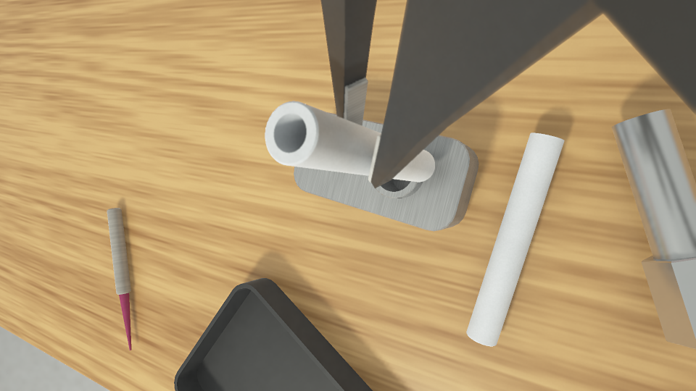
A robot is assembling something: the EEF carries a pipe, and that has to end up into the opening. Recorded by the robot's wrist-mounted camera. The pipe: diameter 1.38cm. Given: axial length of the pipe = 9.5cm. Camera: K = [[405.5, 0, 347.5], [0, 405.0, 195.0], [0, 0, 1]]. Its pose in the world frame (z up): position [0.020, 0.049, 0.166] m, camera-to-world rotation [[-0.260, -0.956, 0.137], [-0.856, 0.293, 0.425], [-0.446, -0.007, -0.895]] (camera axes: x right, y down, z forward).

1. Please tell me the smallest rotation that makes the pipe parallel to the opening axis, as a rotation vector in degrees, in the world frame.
[0, 0, 0]

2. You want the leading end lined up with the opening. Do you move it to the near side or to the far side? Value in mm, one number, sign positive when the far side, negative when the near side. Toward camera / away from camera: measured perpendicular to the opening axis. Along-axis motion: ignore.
11

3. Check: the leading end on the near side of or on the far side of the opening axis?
near side

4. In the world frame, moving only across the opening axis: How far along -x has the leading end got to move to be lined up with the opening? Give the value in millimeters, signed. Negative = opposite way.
-1

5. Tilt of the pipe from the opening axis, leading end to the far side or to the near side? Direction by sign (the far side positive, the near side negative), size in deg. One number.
0

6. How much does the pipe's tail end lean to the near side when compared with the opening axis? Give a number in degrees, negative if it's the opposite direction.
0

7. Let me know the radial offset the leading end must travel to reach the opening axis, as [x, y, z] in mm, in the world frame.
[1.5, 12.0, 0.0]

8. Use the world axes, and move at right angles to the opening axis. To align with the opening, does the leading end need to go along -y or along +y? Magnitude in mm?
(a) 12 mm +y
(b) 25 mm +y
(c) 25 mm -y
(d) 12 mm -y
a

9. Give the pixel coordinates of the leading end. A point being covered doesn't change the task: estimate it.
[419, 165]

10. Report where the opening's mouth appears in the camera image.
[393, 171]

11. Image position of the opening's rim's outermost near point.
[412, 175]

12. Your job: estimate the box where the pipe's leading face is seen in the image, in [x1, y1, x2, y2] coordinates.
[403, 149, 435, 181]

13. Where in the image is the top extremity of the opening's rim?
[398, 152]

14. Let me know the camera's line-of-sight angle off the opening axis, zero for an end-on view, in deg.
20°

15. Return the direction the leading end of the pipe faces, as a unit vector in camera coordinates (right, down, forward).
[0.45, 0.01, 0.89]

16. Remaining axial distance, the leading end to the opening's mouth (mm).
2 mm

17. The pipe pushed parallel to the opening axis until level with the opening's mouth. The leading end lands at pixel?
[420, 166]

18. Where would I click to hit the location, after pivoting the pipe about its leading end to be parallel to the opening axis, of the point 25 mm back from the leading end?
[399, 160]
